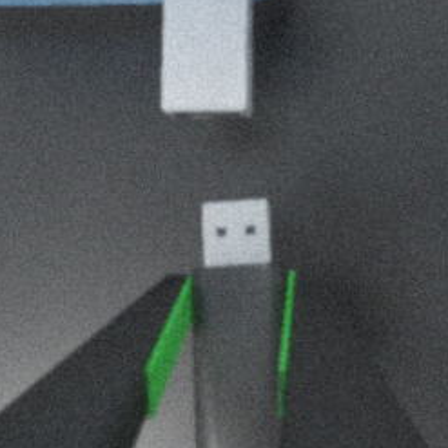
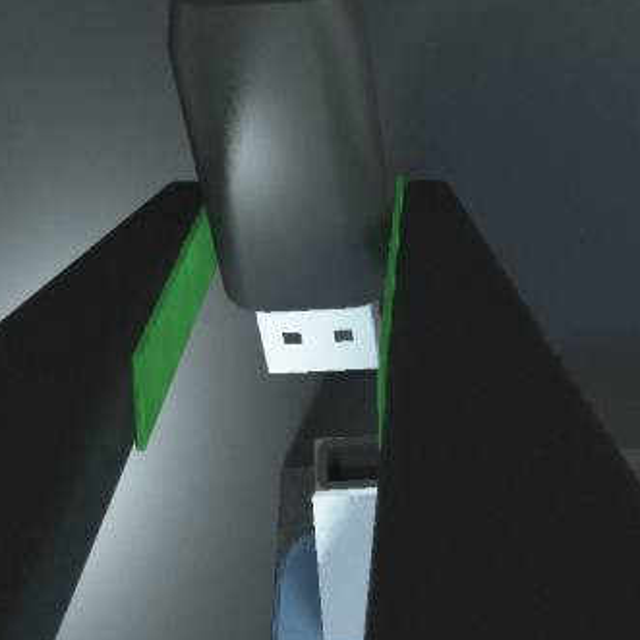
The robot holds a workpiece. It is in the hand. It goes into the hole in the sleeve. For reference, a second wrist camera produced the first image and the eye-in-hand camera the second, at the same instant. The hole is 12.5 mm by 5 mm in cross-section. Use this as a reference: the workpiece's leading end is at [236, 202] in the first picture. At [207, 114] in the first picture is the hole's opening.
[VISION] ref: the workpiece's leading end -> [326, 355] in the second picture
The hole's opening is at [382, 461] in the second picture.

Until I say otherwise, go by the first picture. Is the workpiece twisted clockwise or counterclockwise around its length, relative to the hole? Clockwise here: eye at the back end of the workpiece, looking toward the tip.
Clockwise

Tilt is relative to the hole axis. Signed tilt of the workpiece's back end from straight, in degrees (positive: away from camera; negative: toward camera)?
-5°

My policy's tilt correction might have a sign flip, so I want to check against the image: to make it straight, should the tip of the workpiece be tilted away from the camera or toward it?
The tip should be tilted toward the camera.

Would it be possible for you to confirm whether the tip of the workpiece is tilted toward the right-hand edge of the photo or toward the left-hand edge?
It is tilted toward the left-hand edge.

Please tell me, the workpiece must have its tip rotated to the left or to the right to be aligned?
To the right.
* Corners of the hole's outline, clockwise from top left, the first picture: [171, 112], [238, 111], [242, 116], [178, 117]
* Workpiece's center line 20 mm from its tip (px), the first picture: [240, 310]
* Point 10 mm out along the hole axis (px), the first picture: [207, 166]
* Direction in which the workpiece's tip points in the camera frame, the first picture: [-0.07, -0.97, 0.22]
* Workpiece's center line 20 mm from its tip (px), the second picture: [302, 223]
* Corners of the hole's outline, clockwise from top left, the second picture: [327, 446], [437, 440], [439, 476], [326, 482]
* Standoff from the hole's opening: 16.9 mm
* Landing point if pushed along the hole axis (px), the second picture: [333, 462]
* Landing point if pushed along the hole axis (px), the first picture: [236, 114]

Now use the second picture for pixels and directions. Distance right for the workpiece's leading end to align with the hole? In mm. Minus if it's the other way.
5.5
